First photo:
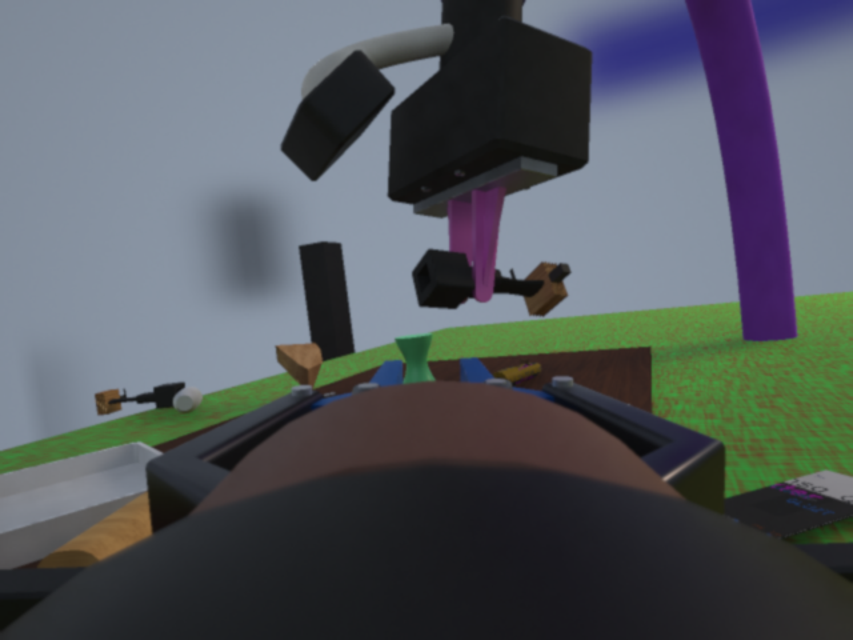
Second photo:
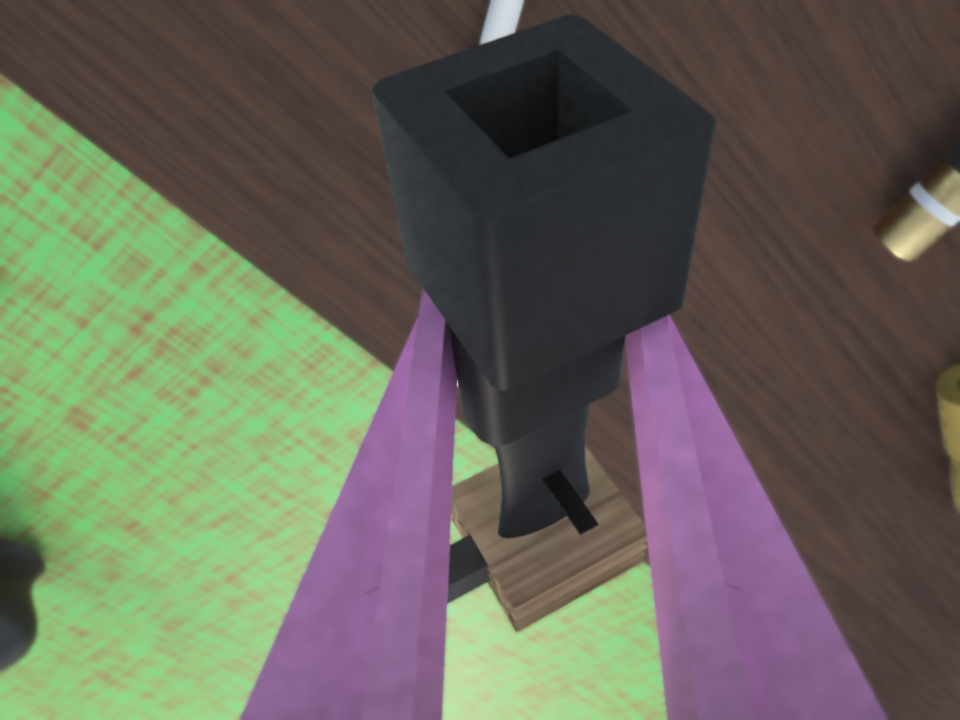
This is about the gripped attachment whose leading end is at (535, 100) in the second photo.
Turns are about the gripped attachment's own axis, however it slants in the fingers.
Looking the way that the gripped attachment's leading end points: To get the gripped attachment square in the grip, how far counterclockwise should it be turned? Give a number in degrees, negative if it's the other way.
29.3
